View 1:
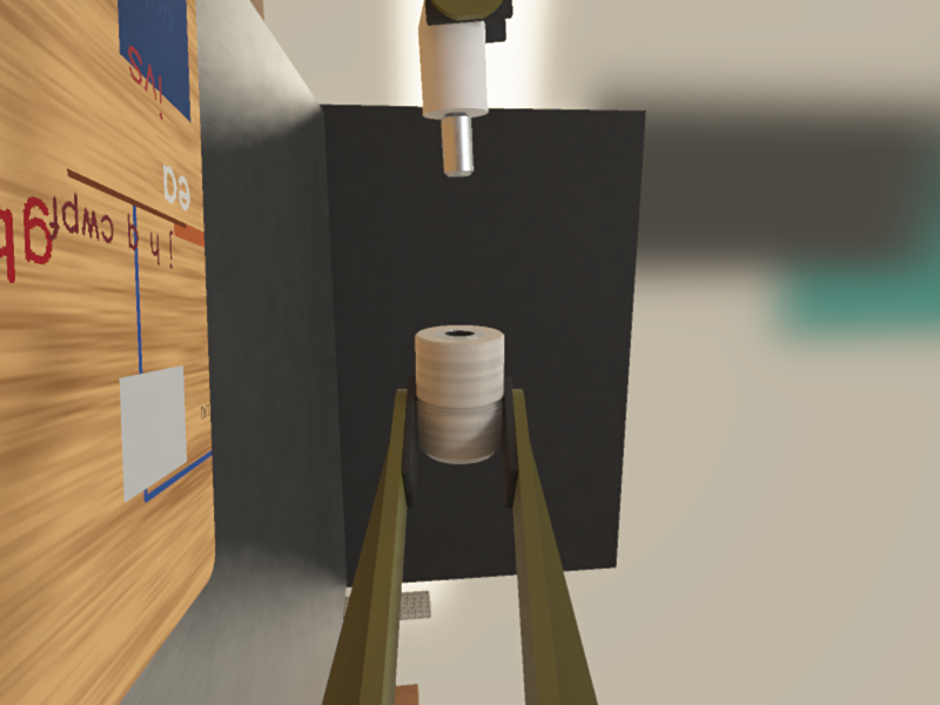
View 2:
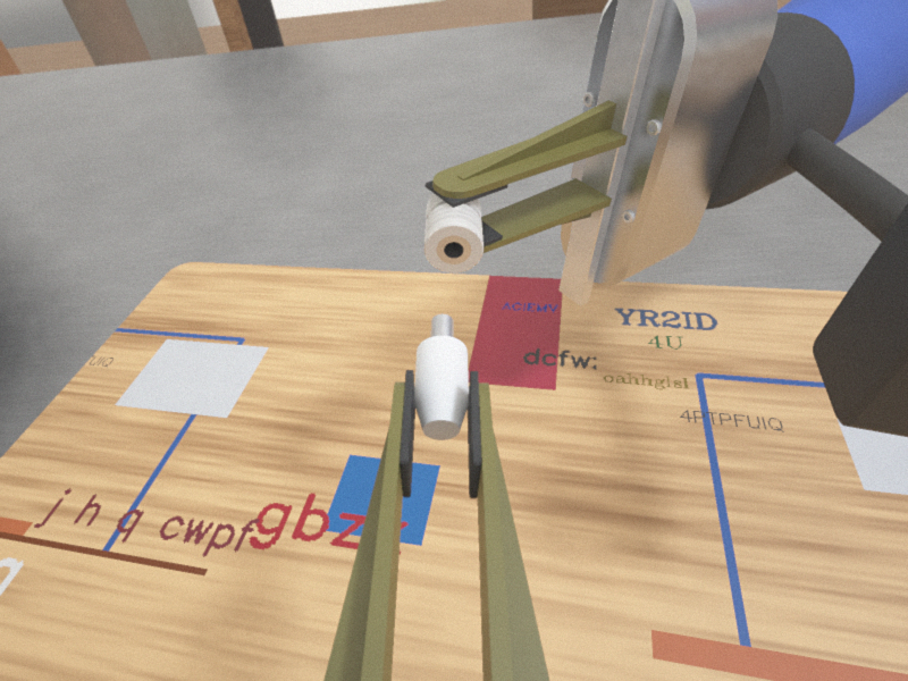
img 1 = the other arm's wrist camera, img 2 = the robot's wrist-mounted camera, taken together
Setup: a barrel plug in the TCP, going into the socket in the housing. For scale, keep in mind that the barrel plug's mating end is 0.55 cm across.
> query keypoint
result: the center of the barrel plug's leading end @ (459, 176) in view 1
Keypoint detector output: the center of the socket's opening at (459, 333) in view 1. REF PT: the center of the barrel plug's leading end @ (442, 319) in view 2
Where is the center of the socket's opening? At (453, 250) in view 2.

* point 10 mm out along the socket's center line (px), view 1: (459, 282)
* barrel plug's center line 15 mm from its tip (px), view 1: (454, 90)
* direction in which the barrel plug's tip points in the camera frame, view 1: [0.05, 0.97, 0.22]
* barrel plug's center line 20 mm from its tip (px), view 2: (441, 383)
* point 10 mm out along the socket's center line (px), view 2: (454, 271)
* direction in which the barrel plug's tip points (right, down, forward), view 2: [0.00, -0.72, 0.69]
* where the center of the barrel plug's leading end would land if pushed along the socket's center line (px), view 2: (443, 250)
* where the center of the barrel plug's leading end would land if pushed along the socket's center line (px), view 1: (459, 330)
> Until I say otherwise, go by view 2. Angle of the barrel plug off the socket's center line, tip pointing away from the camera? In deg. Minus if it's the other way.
-3
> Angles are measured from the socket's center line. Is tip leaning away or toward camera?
toward
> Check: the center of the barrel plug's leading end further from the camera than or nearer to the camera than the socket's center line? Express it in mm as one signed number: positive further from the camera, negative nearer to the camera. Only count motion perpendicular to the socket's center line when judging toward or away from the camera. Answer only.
0.1
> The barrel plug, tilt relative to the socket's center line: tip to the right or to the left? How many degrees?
0°
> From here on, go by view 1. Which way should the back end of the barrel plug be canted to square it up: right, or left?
It should be canted right.
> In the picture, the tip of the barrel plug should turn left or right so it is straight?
left
